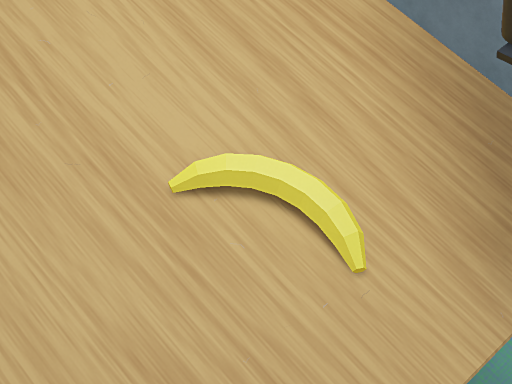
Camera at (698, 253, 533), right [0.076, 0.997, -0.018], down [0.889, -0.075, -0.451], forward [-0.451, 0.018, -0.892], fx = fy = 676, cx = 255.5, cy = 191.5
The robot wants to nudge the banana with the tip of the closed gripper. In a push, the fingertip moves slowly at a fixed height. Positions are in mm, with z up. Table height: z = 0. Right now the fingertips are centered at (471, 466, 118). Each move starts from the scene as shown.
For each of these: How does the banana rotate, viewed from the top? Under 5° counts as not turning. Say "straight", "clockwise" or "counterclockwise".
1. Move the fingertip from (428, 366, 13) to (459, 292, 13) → clockwise
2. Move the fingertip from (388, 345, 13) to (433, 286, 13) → straight
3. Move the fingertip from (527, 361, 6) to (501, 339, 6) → straight
